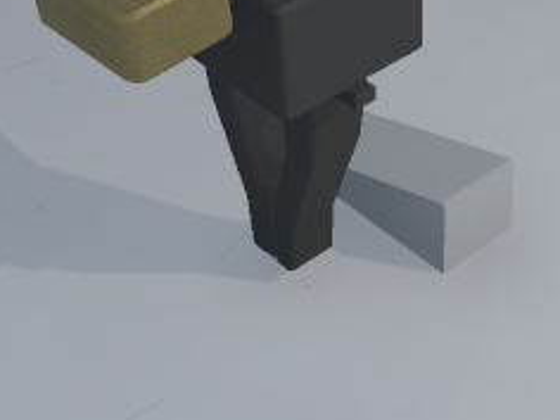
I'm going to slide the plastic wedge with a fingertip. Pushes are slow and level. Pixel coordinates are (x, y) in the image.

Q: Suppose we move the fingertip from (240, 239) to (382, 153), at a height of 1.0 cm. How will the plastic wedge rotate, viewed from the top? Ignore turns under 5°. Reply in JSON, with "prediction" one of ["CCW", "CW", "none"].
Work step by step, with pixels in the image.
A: In the image, it goes mostly right.
The center of mass is at (406, 178).
The push's line passes above the center of mass.
Pushing right, above the center of mass, turns it clockwise.
Answer: {"prediction": "CW"}
